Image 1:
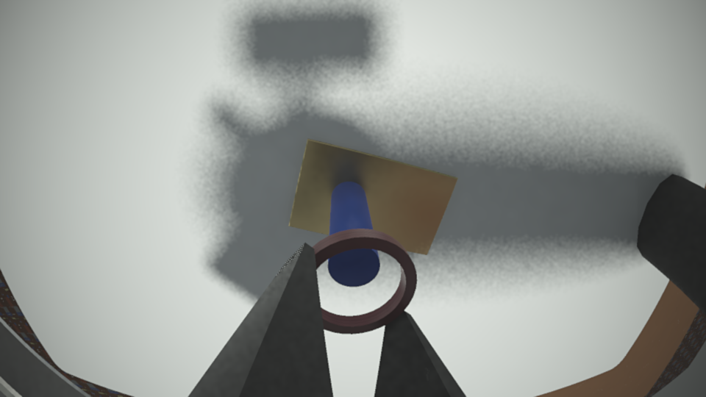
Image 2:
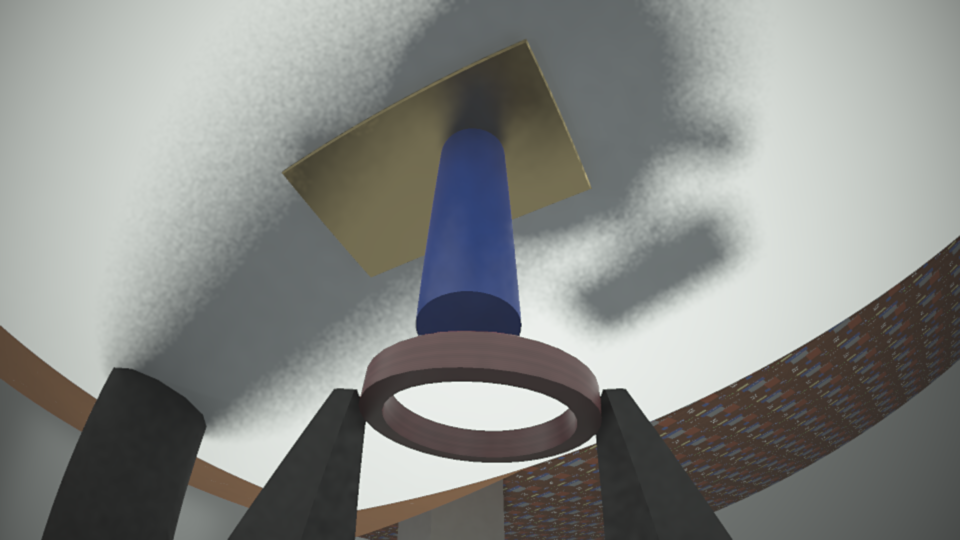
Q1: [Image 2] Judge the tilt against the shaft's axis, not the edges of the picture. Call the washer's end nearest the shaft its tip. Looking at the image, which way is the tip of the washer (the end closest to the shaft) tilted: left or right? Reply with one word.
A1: right
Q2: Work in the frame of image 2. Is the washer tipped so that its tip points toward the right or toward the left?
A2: Its tip points toward the right.
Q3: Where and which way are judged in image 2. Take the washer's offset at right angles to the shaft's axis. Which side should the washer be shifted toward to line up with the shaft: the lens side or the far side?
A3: the lens side
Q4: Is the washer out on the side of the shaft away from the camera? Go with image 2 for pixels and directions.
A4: Yes
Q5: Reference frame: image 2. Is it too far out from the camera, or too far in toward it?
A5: Too far out from the camera, 2.0 mm.
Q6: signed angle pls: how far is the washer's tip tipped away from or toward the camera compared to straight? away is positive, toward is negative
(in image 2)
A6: -5°
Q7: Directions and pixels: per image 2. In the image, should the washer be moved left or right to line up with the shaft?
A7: Left
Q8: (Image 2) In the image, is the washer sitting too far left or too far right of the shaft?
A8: Right
